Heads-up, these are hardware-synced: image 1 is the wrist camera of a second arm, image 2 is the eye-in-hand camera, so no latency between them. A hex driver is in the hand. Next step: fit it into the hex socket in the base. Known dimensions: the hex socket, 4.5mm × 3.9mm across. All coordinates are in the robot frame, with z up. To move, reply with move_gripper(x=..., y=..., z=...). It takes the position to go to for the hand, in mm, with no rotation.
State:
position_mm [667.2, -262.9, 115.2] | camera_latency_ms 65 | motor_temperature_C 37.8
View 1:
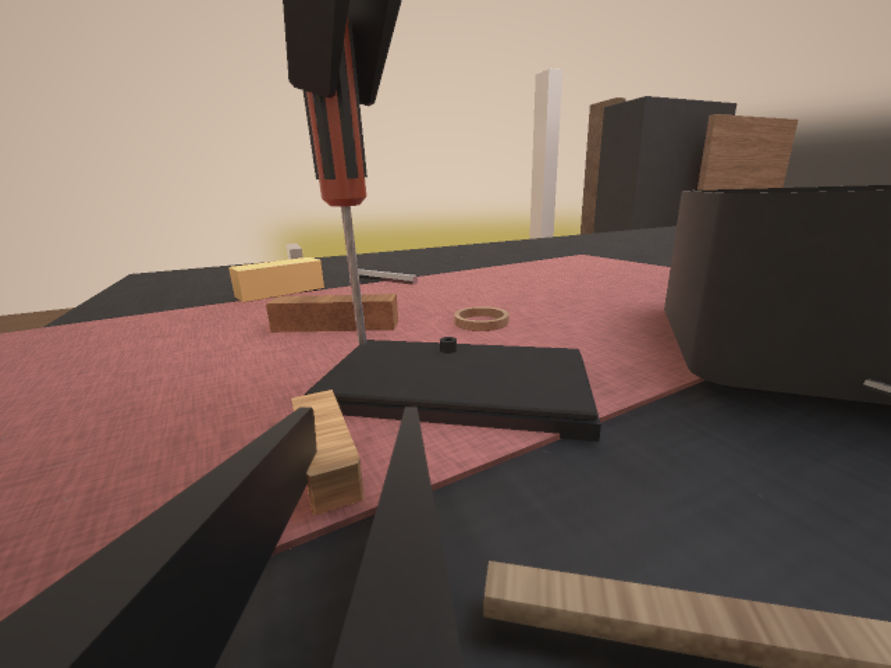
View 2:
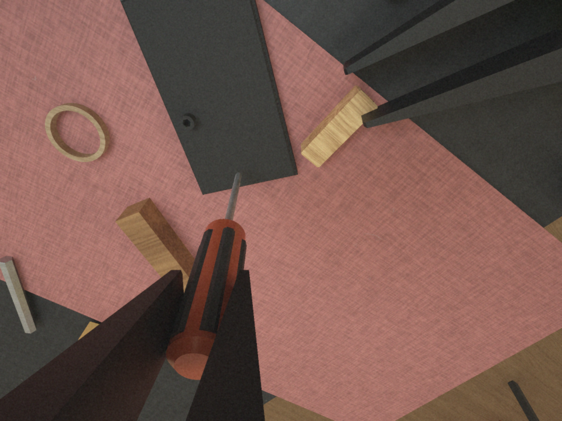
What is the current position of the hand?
[667.2, -262.9, 115.2]
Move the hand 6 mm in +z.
move_gripper(x=667.2, y=-262.9, z=121.2)
